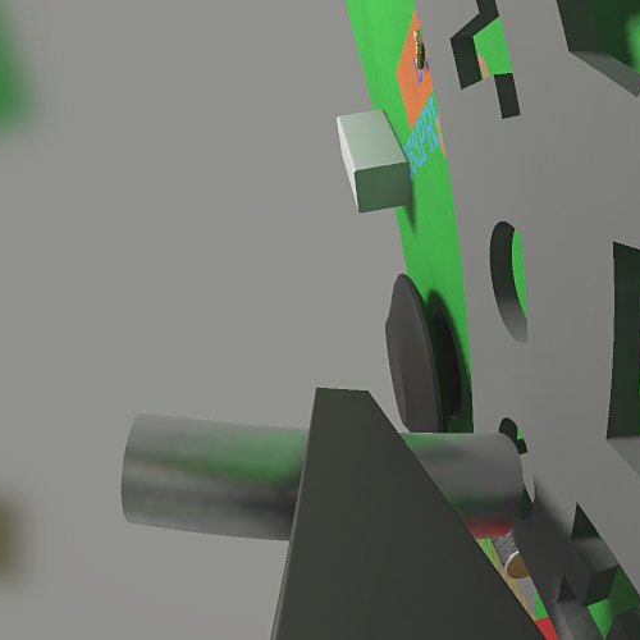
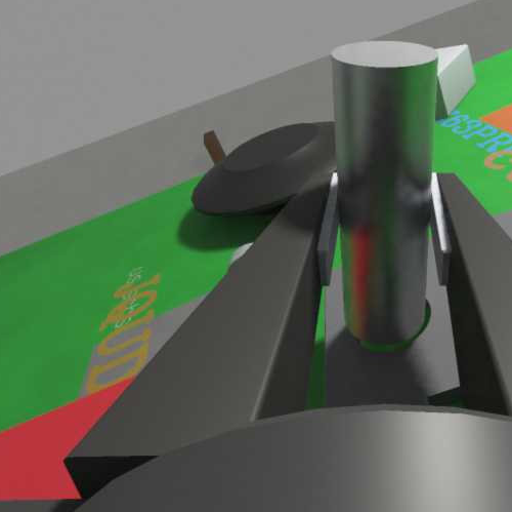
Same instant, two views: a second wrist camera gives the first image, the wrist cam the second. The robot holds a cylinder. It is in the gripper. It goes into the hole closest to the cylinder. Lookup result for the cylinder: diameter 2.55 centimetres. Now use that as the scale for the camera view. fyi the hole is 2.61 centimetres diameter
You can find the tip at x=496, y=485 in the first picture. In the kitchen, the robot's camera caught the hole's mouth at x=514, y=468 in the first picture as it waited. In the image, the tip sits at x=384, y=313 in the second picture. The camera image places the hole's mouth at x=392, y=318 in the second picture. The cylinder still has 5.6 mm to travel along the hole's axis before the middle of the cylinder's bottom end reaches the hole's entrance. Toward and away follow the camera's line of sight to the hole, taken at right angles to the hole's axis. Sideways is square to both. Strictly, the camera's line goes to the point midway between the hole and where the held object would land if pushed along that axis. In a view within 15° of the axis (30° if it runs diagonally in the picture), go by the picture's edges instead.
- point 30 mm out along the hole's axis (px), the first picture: x=394, y=495
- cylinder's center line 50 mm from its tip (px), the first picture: x=285, y=483
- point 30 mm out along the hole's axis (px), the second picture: x=364, y=245
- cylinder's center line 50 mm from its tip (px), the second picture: x=384, y=173
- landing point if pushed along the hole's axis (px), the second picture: x=389, y=325
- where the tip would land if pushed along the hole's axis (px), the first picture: x=518, y=479
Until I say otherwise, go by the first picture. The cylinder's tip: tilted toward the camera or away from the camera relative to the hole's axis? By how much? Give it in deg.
away, 13°
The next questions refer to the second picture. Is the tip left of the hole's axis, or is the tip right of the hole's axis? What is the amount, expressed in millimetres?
left, 2 mm
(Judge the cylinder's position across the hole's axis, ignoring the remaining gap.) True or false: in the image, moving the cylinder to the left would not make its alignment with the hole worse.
False
